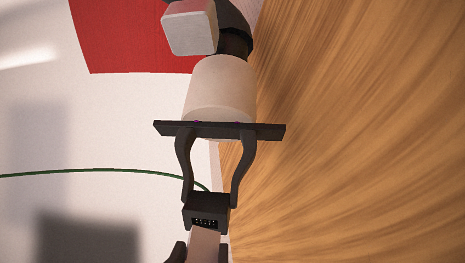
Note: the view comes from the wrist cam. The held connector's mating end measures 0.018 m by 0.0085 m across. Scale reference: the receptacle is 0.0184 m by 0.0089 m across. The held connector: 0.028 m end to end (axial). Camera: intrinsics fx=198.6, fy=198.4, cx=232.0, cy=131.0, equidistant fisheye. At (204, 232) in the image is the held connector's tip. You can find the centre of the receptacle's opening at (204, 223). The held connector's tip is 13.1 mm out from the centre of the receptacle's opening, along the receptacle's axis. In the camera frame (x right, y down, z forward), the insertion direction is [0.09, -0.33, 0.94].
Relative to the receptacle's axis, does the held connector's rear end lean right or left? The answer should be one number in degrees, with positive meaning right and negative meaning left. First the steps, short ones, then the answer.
Leading end at (204, 232)
20 mm back along its center line: (201, 258)
If it were straight, that would be at (197, 257)
The difference has a component of 4.2 px right
At about 1.81 px/mm, that's 4.2 / 1.81 = 2.3 mm
Its rear end leans asin(2.3 / 20) = 7° that way, so its leading end points left
=> 7

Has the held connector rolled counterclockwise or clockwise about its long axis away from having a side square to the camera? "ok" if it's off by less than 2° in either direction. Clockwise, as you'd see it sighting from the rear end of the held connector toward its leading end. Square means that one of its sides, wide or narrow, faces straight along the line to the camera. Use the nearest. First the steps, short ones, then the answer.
Across its leading end, its midline runs from (191, 228) to (218, 235)
Square to the camera, that would run from (190, 230) to (219, 233)
So it's rolled about 13° clockwise
=> Clockwise

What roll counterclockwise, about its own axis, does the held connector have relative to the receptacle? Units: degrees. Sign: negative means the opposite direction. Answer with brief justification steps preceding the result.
Across its leading end, its midline runs from (191, 228) to (218, 235)
Matched to the receptacle, that would run from (190, 231) to (219, 232)
So it's rolled about 22° clockwise
=> -22

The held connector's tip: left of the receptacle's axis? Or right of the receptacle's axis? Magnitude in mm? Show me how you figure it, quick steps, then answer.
Leading end at (204, 232), receptacle at (204, 223)
Gap along the axis ≈ 13.1 mm
Pushed straight in, it lands at (208, 218)
Its miss has a component of 2.6 px right
Scale that way ≈ 1.47 px/mm
Offset = 2.6 / 1.47 = 1.8 mm
=> 1.8 mm right

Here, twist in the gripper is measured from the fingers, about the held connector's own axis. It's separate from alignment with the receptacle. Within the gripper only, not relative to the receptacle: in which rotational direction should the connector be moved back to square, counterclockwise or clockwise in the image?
Counterclockwise

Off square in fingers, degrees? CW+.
+22°

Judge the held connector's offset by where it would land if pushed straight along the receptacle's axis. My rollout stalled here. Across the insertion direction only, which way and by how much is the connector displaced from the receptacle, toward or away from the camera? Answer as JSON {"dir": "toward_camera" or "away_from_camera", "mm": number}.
{"dir": "toward_camera", "mm": 6.5}

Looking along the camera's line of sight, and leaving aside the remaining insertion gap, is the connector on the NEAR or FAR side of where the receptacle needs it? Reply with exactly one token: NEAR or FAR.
NEAR
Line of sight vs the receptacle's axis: 48°
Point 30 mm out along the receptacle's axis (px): (194, 257)
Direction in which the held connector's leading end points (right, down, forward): [-0.01, -0.39, 0.92]
